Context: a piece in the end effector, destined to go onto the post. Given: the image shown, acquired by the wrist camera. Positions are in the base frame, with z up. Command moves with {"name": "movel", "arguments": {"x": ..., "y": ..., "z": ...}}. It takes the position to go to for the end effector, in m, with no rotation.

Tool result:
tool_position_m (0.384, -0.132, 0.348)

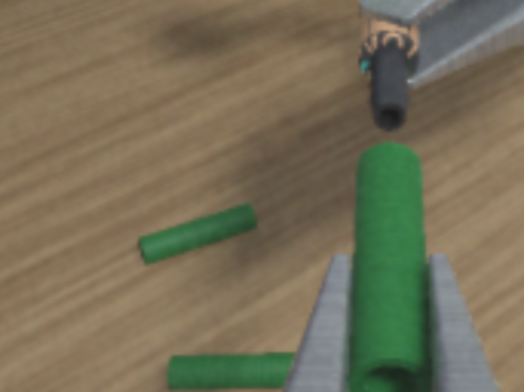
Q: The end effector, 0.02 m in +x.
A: {"name": "movel", "arguments": {"x": 0.404, "y": -0.132, "z": 0.348}}
